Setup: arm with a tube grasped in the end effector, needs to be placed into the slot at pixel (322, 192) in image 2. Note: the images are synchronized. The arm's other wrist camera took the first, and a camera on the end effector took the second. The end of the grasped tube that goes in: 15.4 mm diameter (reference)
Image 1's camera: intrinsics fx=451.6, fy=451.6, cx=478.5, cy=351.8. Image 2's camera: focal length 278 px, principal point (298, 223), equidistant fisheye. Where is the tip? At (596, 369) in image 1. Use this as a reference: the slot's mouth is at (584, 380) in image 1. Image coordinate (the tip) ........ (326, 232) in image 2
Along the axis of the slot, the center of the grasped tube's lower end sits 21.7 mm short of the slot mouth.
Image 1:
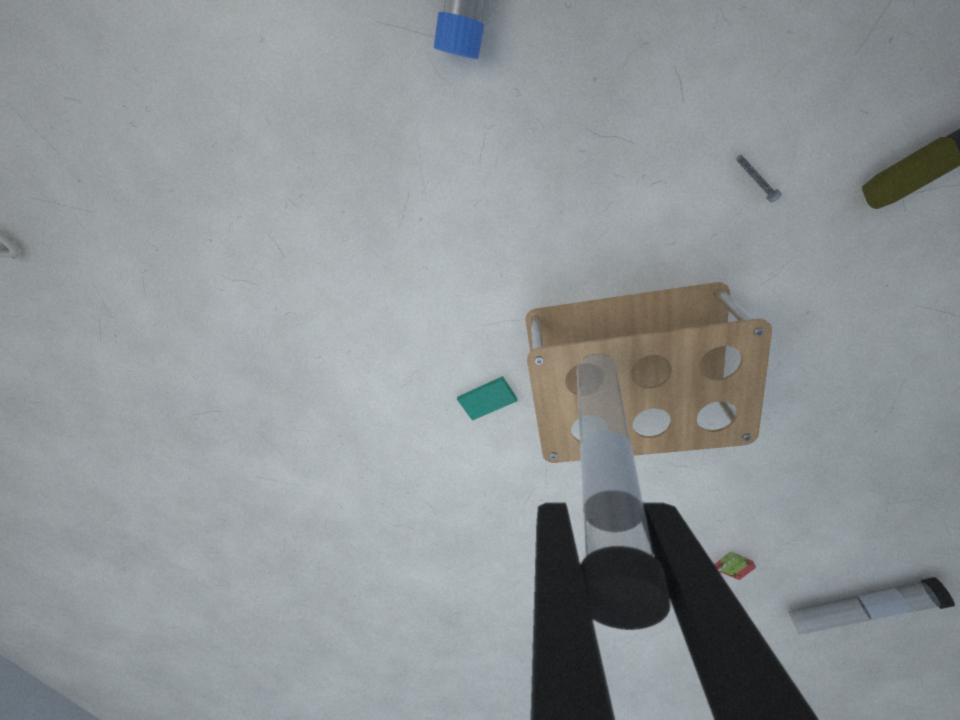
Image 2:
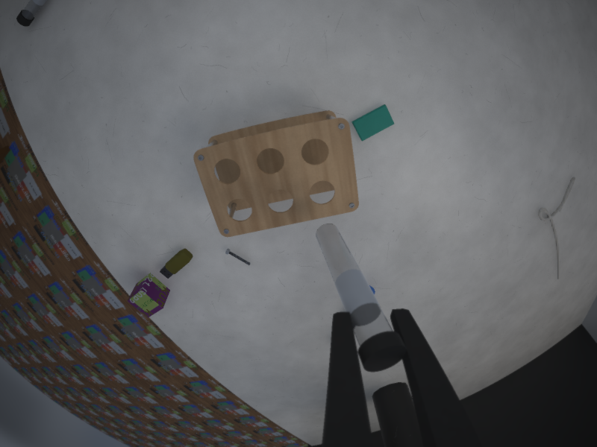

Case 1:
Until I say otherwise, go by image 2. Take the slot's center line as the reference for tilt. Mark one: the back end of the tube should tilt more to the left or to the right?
left
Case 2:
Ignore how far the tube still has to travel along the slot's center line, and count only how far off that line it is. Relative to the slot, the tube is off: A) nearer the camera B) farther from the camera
B
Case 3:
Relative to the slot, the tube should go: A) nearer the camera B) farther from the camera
A
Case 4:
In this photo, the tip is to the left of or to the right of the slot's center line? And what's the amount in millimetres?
Left, 5.8 mm
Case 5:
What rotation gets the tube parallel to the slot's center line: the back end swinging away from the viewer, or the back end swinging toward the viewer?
Toward
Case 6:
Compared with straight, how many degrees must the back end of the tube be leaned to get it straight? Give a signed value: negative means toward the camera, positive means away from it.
-2°
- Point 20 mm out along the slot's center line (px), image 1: (591, 405)
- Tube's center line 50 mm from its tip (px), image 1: (606, 454)
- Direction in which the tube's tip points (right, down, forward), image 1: [0.16, -0.48, 0.86]
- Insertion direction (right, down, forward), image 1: [0.07, -0.49, 0.87]
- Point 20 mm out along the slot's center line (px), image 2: (327, 205)
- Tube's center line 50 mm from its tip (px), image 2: (350, 283)
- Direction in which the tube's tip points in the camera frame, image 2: [-0.16, -0.49, 0.86]
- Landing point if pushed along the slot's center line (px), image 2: (322, 217)
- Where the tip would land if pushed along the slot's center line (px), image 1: (588, 343)
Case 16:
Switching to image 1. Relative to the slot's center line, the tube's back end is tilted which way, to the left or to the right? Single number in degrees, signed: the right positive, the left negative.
-5
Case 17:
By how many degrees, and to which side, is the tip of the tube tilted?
5° to the right
